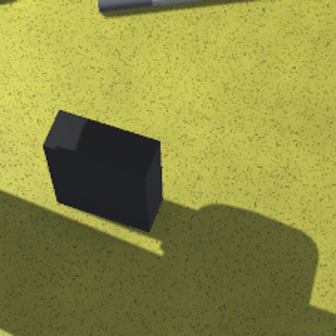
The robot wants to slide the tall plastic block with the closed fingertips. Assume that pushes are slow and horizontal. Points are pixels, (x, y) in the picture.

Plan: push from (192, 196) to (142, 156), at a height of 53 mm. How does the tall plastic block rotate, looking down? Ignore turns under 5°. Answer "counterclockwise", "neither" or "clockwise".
counterclockwise
